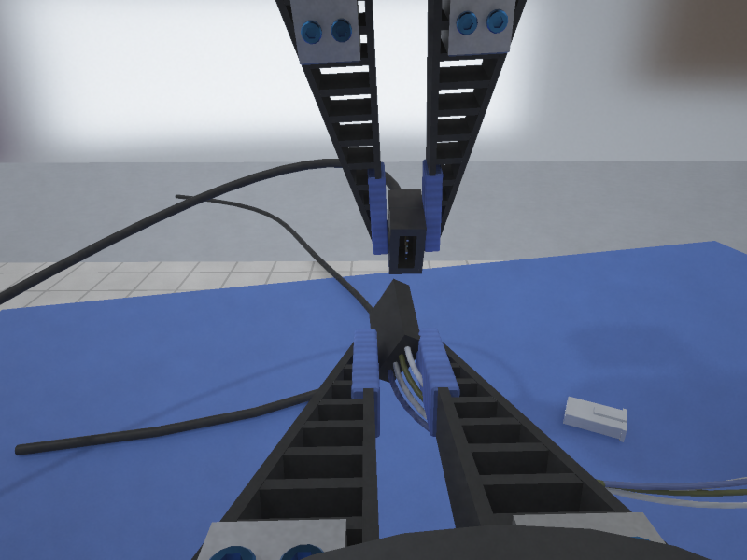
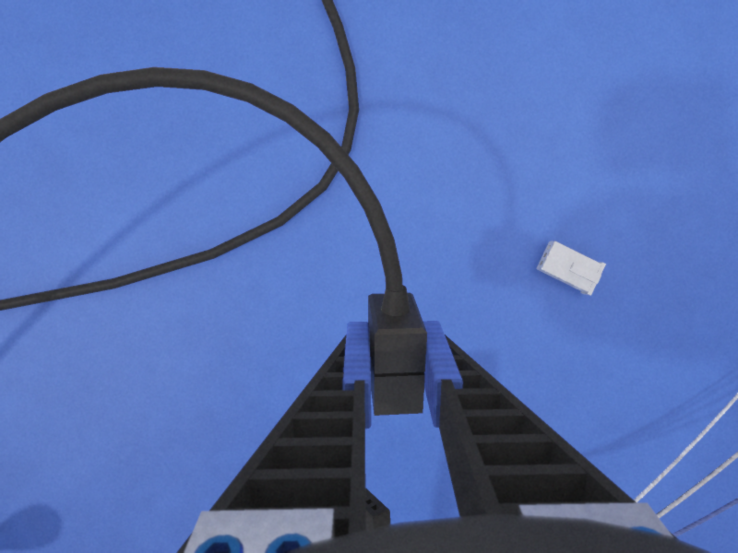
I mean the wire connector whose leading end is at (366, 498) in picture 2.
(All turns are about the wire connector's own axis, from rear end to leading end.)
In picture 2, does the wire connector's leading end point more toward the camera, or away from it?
Toward

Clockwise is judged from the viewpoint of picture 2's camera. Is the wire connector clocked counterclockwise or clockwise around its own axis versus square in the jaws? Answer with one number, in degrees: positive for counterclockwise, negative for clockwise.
29
